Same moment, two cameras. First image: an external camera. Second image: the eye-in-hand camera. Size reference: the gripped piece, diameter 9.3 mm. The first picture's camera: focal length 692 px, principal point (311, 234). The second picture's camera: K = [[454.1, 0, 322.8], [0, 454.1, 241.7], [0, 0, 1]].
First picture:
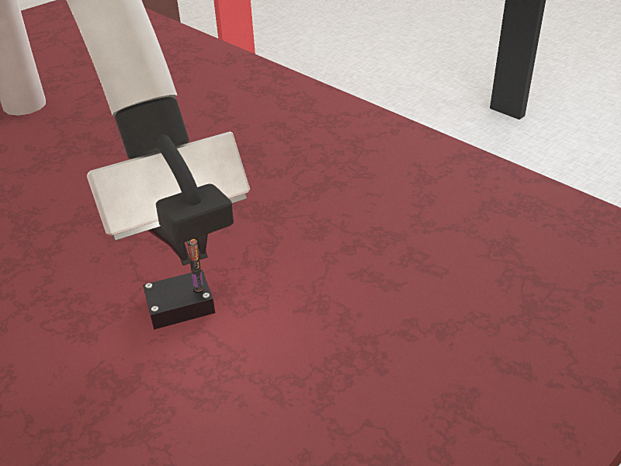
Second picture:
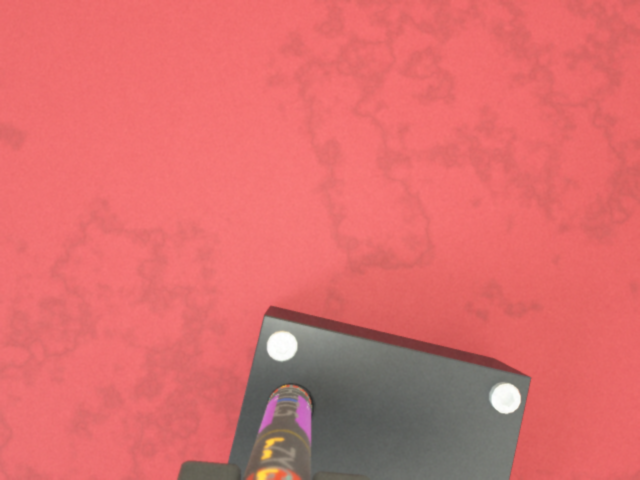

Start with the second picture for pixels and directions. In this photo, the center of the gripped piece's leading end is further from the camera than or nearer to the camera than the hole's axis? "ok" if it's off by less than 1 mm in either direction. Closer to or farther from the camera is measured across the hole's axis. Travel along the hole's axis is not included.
ok
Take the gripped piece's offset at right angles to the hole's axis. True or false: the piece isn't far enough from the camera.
True
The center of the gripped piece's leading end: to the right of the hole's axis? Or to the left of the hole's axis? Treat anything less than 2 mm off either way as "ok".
ok
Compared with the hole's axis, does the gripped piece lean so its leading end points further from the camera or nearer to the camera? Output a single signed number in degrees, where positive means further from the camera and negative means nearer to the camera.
+1
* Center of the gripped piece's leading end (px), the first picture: (198, 288)
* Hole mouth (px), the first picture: (198, 289)
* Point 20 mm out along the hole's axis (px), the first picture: (195, 274)
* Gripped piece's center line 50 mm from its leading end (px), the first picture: (193, 249)
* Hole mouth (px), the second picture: (290, 408)
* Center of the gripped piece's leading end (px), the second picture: (289, 407)
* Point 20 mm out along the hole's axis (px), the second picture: (287, 446)
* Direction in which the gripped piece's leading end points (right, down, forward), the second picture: [-0.02, 0.06, 1.00]
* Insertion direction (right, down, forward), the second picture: [-0.05, 0.04, 1.00]
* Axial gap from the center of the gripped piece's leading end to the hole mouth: 1.2 mm
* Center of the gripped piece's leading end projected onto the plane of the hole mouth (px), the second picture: (289, 405)
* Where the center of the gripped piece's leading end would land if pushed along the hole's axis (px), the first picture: (198, 289)
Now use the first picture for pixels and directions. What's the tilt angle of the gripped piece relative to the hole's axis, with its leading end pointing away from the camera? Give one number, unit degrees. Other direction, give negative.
+1
